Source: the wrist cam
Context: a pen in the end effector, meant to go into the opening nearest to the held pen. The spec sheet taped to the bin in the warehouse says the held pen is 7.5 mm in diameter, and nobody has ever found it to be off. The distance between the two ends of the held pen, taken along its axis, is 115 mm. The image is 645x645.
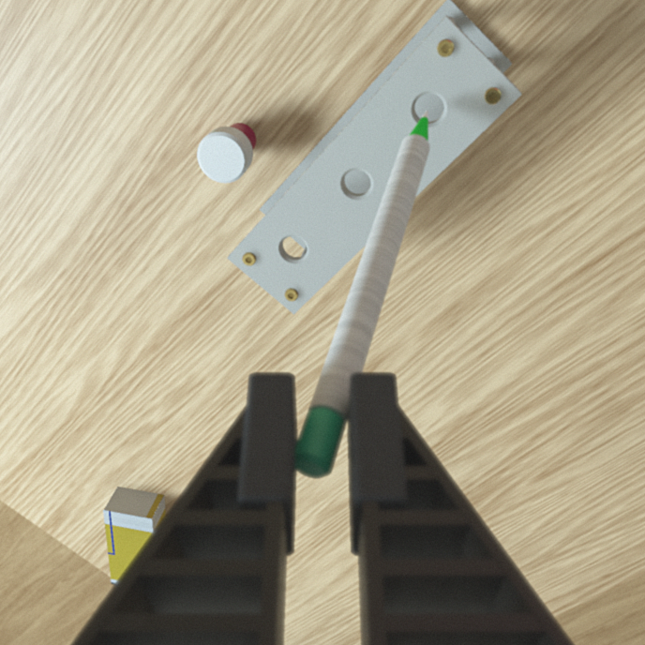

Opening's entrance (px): (429, 109)
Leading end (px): (427, 111)
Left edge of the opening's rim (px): (414, 108)
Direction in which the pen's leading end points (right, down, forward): [0.27, -0.73, 0.62]
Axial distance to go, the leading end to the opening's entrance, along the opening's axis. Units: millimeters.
Unclear from nearly end-on: probably 0 to 11 mm. A look from the side would help.
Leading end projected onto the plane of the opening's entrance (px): (428, 107)
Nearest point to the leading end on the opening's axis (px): (428, 114)
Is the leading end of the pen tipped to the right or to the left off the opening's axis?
Right
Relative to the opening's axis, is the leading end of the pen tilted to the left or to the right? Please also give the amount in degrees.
Right, 7°
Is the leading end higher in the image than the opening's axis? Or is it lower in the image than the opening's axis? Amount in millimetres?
Higher, 1 mm
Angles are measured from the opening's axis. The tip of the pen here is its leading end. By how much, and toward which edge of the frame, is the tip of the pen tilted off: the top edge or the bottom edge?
18° toward the top edge
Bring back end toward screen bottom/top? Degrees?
Toward screen top, 18°
